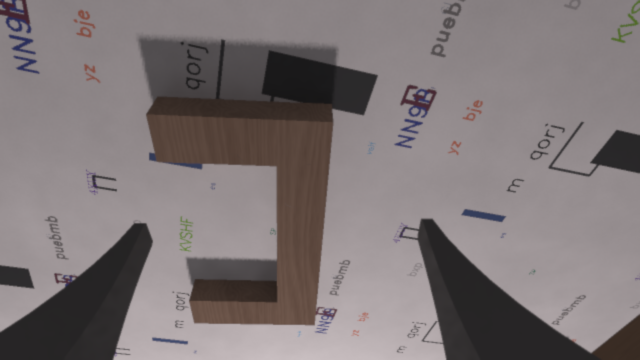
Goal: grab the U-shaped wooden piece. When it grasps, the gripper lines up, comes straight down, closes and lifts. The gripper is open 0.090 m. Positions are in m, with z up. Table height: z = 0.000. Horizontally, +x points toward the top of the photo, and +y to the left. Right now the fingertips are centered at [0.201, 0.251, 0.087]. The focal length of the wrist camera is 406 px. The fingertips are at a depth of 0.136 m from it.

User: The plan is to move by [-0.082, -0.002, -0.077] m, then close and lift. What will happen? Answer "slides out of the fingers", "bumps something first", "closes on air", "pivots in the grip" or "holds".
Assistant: holds

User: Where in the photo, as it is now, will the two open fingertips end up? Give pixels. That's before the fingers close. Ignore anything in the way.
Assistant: [228, 237] and [376, 234]

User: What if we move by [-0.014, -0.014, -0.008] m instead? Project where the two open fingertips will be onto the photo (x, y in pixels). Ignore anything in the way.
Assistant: [204, 242] and [447, 238]

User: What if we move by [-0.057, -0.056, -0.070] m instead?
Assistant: [316, 212] and [476, 209]
